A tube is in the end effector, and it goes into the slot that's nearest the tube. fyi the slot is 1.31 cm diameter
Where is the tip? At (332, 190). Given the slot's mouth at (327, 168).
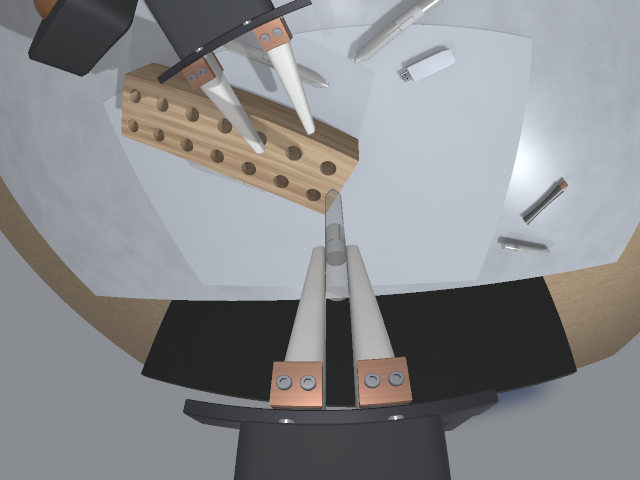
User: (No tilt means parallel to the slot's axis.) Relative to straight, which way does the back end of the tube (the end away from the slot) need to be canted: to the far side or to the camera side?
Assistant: Far side
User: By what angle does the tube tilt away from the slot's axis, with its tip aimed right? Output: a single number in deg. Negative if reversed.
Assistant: -5
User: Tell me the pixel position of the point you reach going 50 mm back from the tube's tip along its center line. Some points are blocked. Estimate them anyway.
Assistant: (335, 235)
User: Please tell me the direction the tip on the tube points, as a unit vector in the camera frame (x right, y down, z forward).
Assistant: [0.01, -0.66, 0.75]
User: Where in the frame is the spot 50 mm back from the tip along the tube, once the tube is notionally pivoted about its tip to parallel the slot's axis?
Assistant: (326, 239)
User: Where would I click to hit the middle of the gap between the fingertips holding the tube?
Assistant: (335, 250)
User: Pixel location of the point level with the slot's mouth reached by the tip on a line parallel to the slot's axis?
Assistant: (335, 169)
